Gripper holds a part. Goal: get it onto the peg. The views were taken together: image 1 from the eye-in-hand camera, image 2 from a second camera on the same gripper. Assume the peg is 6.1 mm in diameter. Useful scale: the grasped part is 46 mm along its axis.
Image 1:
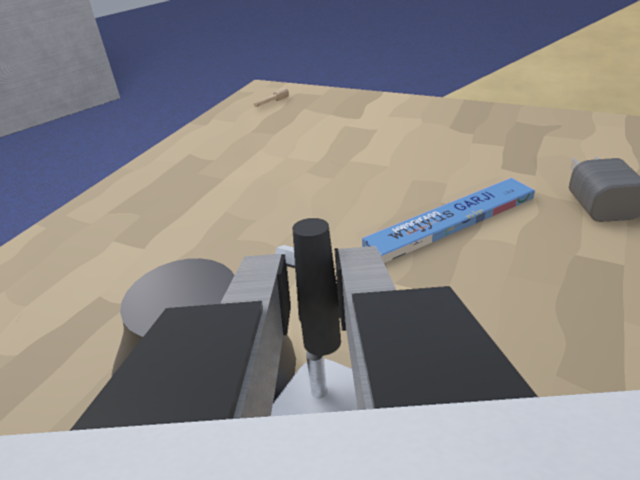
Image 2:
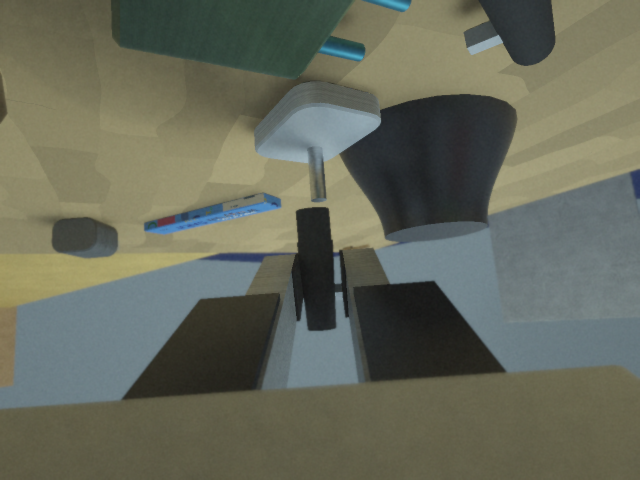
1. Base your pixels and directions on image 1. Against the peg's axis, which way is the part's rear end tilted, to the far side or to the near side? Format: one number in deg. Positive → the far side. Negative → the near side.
6

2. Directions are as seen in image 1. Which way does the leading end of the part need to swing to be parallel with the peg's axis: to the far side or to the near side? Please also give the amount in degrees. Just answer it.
6° to the far side

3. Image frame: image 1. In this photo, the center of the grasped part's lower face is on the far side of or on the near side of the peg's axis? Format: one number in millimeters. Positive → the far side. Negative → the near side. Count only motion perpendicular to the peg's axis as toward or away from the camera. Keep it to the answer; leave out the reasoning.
1.8

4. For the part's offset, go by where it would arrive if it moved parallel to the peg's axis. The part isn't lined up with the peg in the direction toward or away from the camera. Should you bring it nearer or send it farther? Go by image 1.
Nearer

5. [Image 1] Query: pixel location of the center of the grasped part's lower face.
x=322, y=343

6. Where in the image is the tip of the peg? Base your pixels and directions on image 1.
x=314, y=353

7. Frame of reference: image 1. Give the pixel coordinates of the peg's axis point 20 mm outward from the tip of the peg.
x=309, y=312

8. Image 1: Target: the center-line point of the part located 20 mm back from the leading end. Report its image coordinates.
x=317, y=296

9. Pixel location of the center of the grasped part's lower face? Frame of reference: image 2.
x=312, y=209

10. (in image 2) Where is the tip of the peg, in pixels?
x=318, y=200

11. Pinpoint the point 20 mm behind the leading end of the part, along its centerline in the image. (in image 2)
x=316, y=261

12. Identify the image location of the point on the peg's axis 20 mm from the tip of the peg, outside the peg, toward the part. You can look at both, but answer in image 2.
x=323, y=251

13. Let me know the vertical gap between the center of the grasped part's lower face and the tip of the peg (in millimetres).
3.0

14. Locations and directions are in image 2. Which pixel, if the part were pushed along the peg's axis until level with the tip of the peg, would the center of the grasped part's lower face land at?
x=311, y=202

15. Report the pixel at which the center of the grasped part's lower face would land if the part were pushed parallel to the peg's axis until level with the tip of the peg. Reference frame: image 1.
x=322, y=348
